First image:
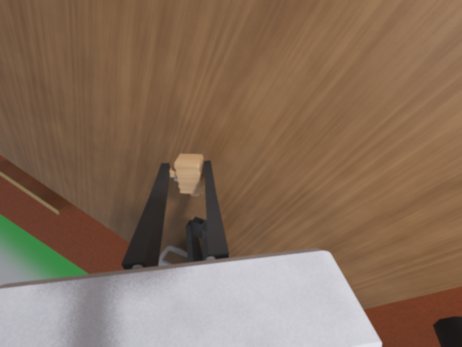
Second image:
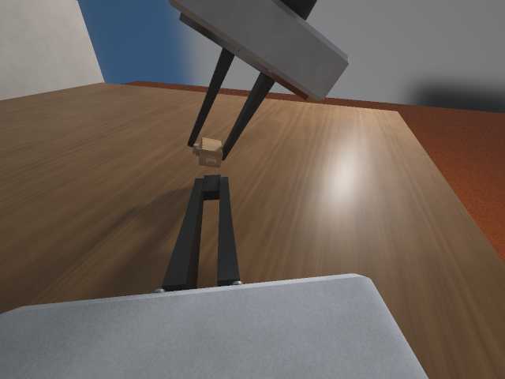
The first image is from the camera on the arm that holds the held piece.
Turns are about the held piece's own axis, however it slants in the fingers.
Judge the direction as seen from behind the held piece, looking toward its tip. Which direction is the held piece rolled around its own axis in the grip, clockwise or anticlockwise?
Clockwise

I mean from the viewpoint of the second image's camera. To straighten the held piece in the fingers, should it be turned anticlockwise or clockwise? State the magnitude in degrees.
14° clockwise

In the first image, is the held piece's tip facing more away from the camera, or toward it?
Away
